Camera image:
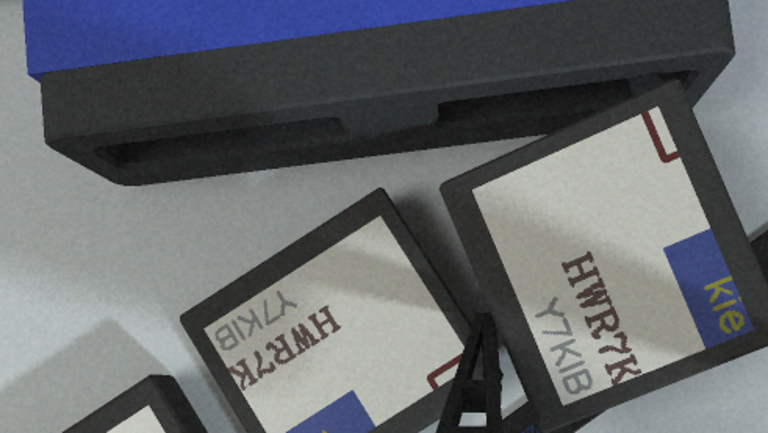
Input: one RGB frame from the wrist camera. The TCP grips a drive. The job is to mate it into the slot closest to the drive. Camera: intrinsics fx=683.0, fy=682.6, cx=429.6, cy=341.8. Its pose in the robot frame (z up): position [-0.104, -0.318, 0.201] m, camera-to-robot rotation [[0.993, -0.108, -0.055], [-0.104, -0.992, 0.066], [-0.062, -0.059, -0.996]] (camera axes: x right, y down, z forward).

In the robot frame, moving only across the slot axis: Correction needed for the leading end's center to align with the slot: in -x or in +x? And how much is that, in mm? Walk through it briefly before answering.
Move right ≈ 3.0 mm, along [0.99, 0.00, 0.17]
Move away from the camera ≈ 3.4 mm, along [0.17, 0.00, -0.99]
x: 3.0 × 0.99 + 3.4 × 0.17 = 3.5 mm
Answer: 3.5 mm +x
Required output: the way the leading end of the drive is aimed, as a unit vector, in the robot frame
[-0.28, 0.96, 0.06]
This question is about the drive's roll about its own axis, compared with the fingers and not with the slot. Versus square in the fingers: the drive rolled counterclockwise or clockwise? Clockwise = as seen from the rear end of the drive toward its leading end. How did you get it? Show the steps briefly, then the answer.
Across its leading end, its midline runs from (443, 188) to (669, 86)
Square in the fingers, that would run from (442, 185) to (665, 90)
So it's rolled about 6° counterclockwise
Answer: counterclockwise
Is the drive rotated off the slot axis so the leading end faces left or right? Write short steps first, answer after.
Leading end at (553, 138)
50 mm back along its center line: (630, 317)
If it were straight, that would be at (577, 331)
The difference has a component of 54.8 px right
At about 4.07 px/mm, that's 54.8 / 4.07 = 13.5 mm
Its rear end leans asin(13.5 / 50) = 16° that way, so its leading end points left
Answer: left
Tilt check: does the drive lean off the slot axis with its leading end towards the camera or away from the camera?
towards
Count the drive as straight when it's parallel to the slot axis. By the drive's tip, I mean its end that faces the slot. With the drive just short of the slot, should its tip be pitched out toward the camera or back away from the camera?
Back away from the camera
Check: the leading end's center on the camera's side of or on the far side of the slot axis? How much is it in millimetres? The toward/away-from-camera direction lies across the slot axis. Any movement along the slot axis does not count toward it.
3.4 mm to the camera's side
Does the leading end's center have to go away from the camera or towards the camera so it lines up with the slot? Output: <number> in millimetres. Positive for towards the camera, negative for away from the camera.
-3.4
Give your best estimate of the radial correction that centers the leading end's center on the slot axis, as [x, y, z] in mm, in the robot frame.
[3.6, 0.0, -2.9]
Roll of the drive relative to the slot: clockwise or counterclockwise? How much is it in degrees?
5° counterclockwise
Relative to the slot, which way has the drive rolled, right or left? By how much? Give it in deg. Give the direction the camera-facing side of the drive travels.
5° left
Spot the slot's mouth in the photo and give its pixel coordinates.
(561, 101)
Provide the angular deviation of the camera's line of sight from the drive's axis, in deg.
78
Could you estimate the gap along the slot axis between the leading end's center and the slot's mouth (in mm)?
10.6
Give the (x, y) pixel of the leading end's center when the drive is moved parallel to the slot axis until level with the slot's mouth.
(548, 98)
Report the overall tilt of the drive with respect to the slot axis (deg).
17
